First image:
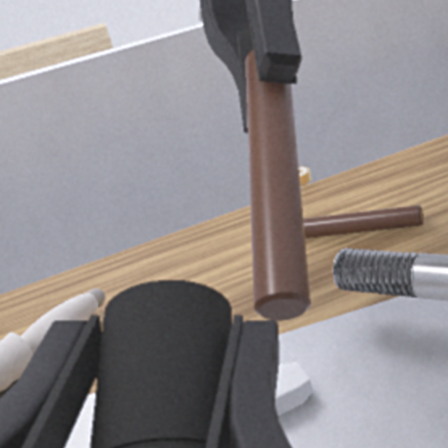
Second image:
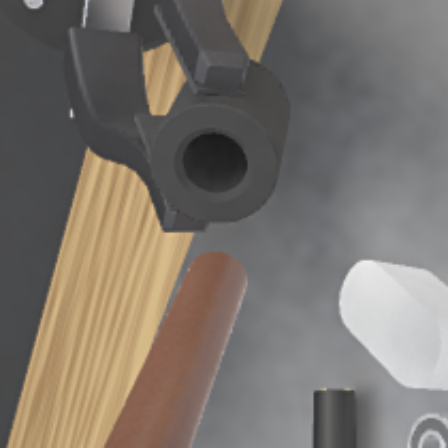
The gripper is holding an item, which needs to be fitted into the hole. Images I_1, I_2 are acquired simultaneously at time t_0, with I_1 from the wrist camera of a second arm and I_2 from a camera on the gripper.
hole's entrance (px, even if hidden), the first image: (169, 312)
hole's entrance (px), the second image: (213, 166)
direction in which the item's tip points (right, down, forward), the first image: [0.10, 0.77, -0.63]
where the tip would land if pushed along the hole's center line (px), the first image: (283, 315)
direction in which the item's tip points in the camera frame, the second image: [0.08, -0.45, 0.89]
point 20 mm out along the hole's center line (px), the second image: (197, 211)
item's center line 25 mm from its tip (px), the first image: (276, 210)
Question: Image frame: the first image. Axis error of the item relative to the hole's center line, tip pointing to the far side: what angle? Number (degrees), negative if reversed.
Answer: 4
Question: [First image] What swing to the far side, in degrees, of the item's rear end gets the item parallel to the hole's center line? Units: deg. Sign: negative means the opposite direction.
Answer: 4
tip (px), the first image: (282, 310)
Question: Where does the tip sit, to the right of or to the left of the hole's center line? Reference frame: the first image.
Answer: right
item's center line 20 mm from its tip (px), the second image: (196, 329)
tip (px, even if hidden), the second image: (218, 275)
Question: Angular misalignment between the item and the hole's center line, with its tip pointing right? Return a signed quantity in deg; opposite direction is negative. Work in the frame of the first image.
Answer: -1
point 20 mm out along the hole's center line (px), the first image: (172, 230)
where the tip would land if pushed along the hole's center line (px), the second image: (219, 272)
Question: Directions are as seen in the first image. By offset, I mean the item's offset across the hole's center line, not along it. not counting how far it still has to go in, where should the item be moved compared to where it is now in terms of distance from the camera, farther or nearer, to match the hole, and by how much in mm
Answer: nearer, 4.0 mm
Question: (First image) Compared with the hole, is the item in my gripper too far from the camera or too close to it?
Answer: It's too far from the camera.
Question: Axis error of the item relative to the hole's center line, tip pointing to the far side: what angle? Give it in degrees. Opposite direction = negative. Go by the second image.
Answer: -1
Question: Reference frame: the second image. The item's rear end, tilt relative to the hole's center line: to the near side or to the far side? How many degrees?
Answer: far side, 1°
